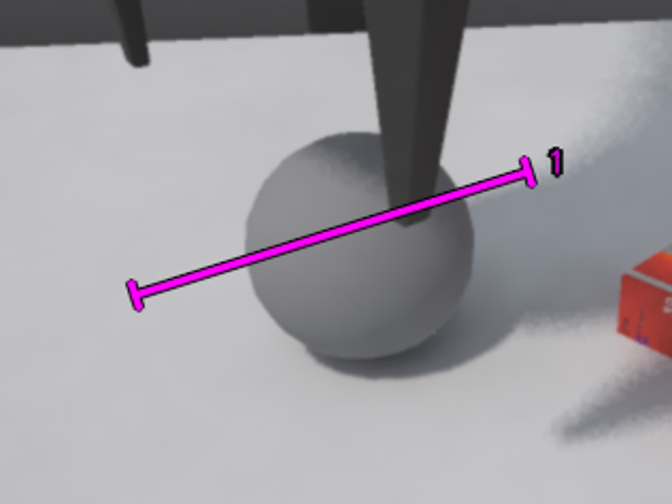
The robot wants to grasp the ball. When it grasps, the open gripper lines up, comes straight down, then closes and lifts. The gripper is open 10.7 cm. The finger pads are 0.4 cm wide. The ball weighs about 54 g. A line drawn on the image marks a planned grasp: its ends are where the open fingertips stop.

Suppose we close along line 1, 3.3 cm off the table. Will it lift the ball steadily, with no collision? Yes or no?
Yes
